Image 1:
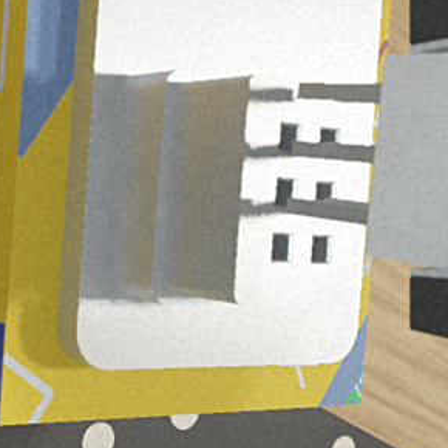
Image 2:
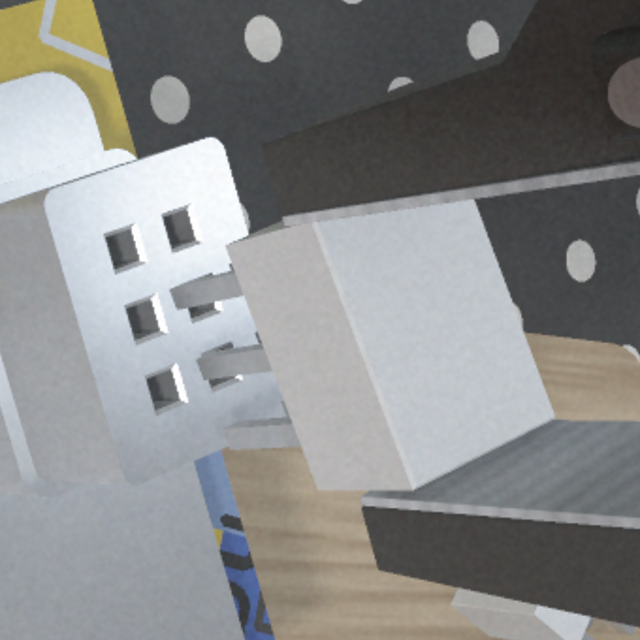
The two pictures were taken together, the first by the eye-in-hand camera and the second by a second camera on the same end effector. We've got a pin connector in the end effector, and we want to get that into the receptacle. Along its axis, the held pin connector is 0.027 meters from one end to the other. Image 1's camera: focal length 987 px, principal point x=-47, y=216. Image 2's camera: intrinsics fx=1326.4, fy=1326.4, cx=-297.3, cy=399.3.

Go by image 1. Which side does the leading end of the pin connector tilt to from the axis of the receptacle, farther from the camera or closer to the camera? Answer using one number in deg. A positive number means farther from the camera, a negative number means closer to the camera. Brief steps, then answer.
If it were straight, the pin connector would be seen about 48° from end-on
It's seen about 52° from end-on
Its back end leans 52 - 48 = 4° farther from the camera, so its leading end points closer to the camera
=> -4

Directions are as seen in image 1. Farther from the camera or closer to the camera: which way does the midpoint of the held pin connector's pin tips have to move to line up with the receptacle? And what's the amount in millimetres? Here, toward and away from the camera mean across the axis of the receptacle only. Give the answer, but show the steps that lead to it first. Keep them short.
Image 1: leading end at x=316, y=149, receptacle at x=306, y=194
Image 2: leading end at x=238, y=352, receptacle at x=174, y=308
Let g be the gap along the axis, d the offset away from image 1's camera, and s the offset downward in image 1
s ≈ -6.4 mm
In image 1 it looks 1.0 mm out along the axis: 0.73 g + 0.68 d + 0.02 s = 1.0
In image 2 it looks 5.8 mm out along the axis: 0.65 g - 0.74 d - 0.19 s = 5.8
Solving: g = 4.0 mm, d = -2.7 mm
=> Farther, 2.7 mm

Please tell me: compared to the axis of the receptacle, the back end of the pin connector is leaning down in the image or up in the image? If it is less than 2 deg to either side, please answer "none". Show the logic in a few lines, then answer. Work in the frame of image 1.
Leading end at x=316, y=149
10 mm back along its center line: x=379, y=154
If it were straight, that would be at x=375, y=148
The difference has a component of 5.5 px down in the image
At about 7.54 px/mm, that's 5.5 / 7.54 = 0.7 mm
Its back end leans asin(0.7 / 10) = 4° that way, so its leading end points up in the image
=> Down

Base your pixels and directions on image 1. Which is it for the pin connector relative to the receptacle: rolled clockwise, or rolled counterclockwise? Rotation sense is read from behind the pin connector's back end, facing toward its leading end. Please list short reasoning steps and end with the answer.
Across its leading end, its midline runs from x=310, y=214 to x=322, y=84
Matched to the receptacle, that would run from x=308, y=214 to x=324, y=84
So it's rolled about 3° counterclockwise
=> Counterclockwise

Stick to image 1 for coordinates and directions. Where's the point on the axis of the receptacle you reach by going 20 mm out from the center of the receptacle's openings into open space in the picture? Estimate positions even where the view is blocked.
x=426, y=198

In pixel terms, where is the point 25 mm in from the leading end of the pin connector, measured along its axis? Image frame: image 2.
x=418, y=324

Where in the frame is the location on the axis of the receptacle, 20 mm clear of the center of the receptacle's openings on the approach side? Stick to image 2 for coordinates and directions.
x=318, y=289

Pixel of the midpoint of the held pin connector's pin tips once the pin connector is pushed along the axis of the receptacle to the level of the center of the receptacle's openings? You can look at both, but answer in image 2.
x=211, y=354

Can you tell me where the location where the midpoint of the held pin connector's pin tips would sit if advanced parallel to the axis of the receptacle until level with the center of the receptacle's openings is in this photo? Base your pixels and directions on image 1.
x=294, y=150

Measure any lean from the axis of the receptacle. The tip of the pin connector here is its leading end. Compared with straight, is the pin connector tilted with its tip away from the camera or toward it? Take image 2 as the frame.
It's tilted with its tip away from the camera.

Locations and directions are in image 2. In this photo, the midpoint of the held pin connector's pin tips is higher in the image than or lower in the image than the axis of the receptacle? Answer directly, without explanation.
Lower

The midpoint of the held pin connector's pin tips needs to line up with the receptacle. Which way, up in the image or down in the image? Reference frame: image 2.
Up
